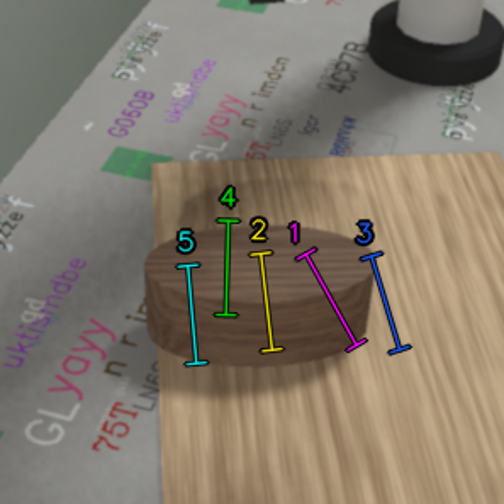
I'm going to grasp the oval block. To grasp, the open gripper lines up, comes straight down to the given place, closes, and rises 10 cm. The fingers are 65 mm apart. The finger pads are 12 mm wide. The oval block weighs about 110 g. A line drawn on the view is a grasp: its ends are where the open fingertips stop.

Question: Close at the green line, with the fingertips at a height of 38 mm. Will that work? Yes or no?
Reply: Yes
